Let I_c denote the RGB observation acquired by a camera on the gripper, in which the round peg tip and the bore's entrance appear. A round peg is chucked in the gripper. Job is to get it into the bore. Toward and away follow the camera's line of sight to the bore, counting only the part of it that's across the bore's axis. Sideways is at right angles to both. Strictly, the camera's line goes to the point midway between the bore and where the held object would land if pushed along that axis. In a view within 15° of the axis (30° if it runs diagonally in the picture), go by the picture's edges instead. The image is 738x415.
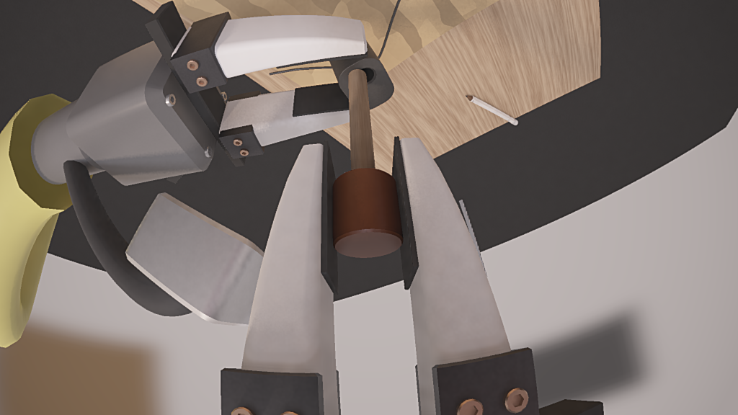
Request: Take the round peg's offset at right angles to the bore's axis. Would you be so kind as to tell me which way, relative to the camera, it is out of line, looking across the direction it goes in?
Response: Toward the camera
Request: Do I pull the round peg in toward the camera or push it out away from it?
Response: Push it out away from the camera, 2.4 mm.
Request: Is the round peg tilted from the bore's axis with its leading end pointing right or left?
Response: Right
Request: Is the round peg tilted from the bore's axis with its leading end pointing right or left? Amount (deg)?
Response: Right, 13°
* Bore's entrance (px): (365, 76)
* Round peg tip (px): (357, 76)
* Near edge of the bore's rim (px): (362, 70)
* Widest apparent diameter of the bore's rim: 18 px
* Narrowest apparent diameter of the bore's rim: 14 px
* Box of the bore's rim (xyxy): [357, 68, 374, 83]
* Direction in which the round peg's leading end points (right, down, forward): [-0.06, -0.87, 0.50]
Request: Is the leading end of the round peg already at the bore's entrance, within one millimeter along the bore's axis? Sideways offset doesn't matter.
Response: Yes
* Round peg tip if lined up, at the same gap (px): (366, 77)
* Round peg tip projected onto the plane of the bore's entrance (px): (356, 75)
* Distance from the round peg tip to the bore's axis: 3.7 mm
